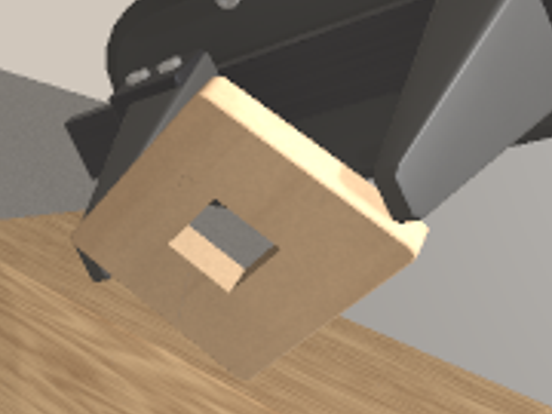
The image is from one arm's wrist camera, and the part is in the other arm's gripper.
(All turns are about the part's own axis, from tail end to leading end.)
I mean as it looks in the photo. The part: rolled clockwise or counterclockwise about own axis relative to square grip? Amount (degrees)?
29° counterclockwise

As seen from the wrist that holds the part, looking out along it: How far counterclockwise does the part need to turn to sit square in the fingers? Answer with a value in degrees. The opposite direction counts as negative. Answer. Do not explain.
29

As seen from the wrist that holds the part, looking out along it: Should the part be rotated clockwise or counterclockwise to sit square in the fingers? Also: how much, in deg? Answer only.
29° counterclockwise

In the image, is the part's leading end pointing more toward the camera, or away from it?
toward
